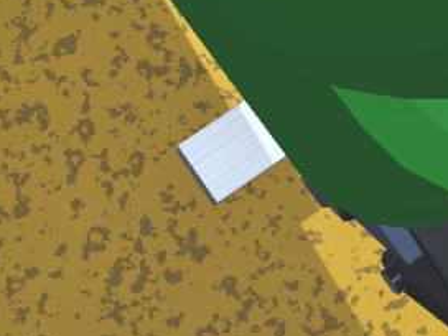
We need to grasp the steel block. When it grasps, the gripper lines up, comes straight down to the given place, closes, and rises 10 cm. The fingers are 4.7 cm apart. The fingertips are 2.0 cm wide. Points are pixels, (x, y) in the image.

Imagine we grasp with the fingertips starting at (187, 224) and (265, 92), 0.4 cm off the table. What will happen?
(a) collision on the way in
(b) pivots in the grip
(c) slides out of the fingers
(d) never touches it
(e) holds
e
